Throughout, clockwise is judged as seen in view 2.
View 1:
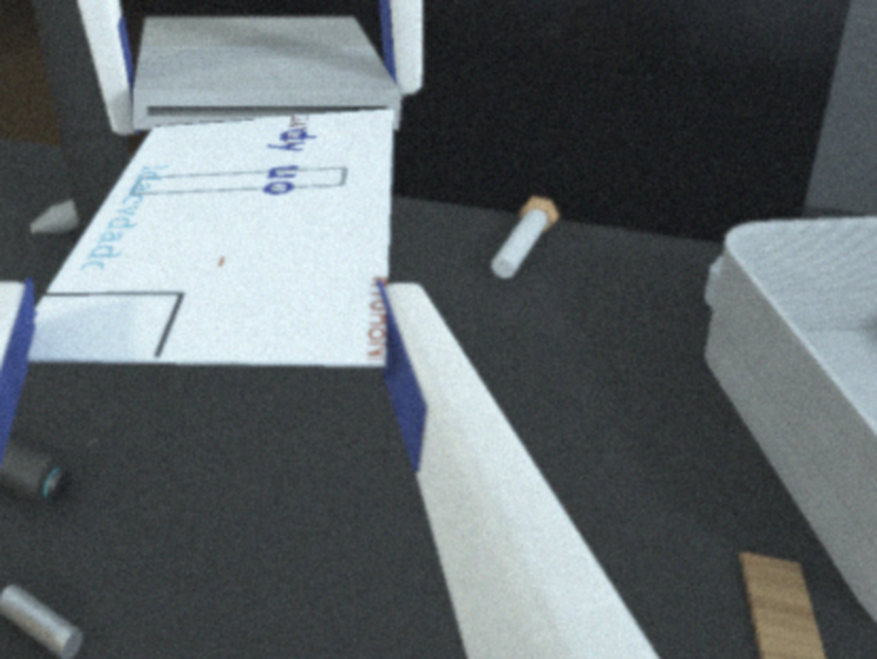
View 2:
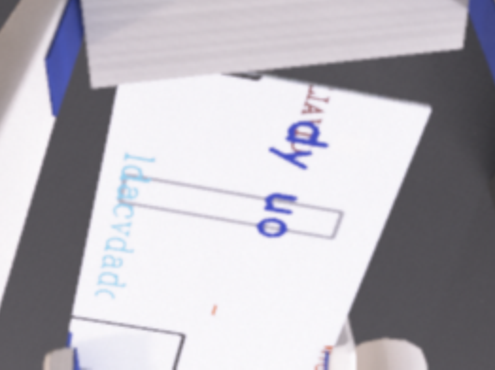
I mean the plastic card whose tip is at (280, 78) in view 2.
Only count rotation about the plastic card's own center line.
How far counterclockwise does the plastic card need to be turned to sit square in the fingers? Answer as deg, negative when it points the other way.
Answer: +10

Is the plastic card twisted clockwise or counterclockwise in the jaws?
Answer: clockwise

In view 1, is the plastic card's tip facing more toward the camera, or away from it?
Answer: away
